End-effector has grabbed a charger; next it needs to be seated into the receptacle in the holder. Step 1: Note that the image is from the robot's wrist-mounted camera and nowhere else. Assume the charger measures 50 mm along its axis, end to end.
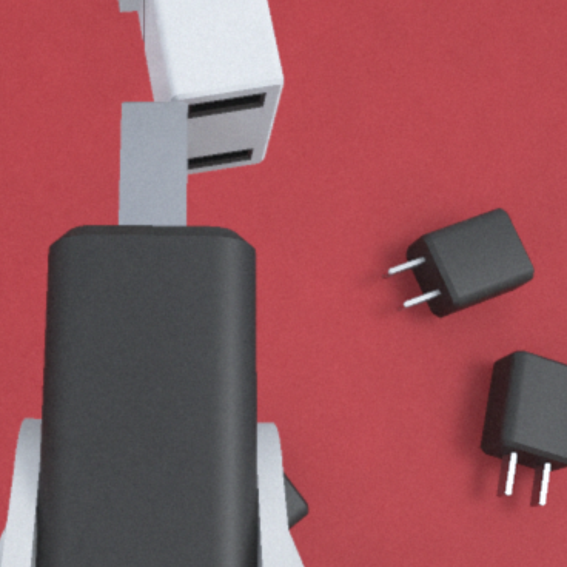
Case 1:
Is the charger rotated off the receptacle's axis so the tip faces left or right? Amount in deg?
right, 10°

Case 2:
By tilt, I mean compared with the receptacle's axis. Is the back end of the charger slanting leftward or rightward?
It slants leftward.

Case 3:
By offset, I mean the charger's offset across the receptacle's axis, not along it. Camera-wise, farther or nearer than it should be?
Nearer

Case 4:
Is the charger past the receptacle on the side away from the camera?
No

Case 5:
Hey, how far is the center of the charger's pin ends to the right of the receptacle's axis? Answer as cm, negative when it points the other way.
-0.69

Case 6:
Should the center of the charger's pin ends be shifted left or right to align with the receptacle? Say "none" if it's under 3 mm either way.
right

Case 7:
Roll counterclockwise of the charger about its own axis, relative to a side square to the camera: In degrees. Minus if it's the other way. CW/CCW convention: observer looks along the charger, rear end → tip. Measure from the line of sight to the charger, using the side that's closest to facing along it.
0

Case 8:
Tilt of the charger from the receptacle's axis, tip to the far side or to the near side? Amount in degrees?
far side, 2°

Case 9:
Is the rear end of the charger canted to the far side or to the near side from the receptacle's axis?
near side
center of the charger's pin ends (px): (154, 134)
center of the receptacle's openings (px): (221, 134)
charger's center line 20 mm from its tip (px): (150, 321)
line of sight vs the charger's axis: 63°
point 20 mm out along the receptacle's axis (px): (256, 311)
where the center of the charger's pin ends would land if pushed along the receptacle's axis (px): (152, 125)
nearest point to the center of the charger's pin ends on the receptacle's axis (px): (223, 142)
